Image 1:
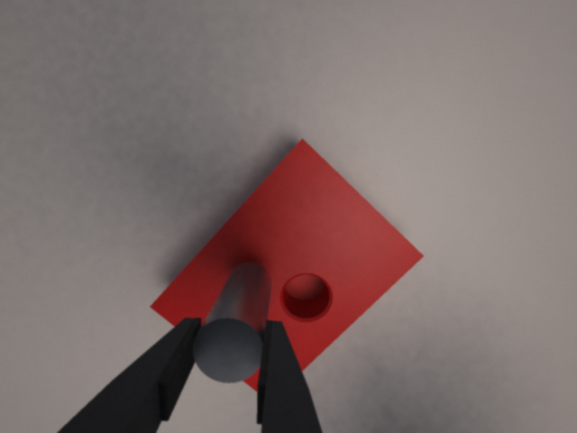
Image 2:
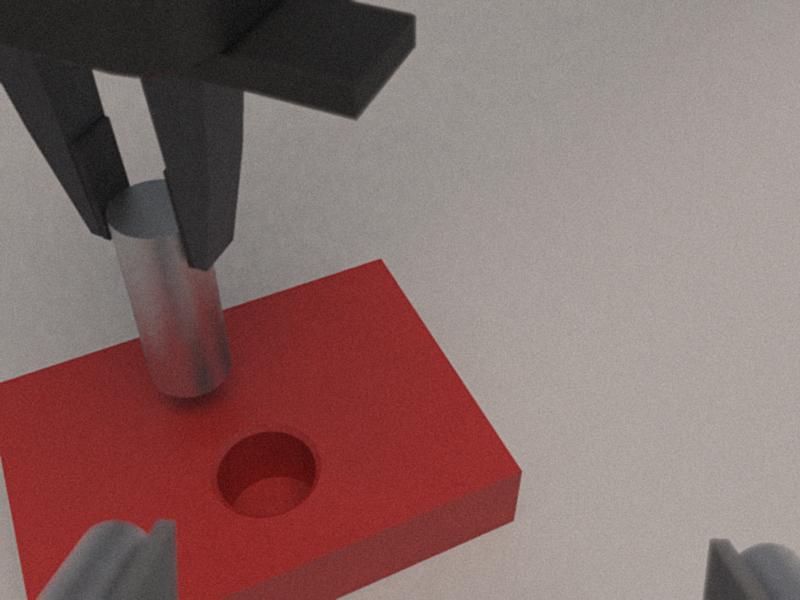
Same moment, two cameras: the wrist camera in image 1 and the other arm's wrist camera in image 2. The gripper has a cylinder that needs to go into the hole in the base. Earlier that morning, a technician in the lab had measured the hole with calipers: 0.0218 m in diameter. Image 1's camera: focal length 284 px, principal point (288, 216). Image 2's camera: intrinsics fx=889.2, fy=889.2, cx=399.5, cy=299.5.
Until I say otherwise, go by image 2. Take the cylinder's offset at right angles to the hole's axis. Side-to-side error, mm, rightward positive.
-10.6 mm
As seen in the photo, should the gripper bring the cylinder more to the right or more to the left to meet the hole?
It should bring it more to the right.
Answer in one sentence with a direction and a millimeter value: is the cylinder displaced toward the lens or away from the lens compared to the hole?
It is displaced 24.9 mm away from the lens.
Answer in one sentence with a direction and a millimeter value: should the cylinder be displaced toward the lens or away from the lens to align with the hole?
It should be displaced 24.9 mm toward the lens.
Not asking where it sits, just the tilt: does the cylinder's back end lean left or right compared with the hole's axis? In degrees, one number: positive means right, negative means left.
+1.7
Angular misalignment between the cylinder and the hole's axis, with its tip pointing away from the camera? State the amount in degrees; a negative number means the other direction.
-1.1
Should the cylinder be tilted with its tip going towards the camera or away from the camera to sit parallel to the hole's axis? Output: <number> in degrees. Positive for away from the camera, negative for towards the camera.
+1.1
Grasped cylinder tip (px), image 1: (250, 283)
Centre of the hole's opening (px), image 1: (306, 298)
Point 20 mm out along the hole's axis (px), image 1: (309, 321)
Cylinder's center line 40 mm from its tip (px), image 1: (232, 338)
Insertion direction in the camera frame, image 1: [0.00, -0.18, 0.98]
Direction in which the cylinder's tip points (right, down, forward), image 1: [-0.01, -0.15, 0.99]
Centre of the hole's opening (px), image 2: (266, 468)
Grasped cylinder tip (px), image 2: (190, 366)
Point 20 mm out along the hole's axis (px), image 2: (254, 414)
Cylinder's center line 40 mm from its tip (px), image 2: (160, 231)
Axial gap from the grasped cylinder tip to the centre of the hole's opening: 10.8 mm
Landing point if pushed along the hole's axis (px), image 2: (199, 395)
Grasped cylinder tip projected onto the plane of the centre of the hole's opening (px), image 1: (253, 273)
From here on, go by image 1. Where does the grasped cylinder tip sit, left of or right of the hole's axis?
Left
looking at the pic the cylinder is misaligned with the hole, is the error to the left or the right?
to the left
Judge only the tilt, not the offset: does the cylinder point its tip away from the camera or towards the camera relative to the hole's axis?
Away
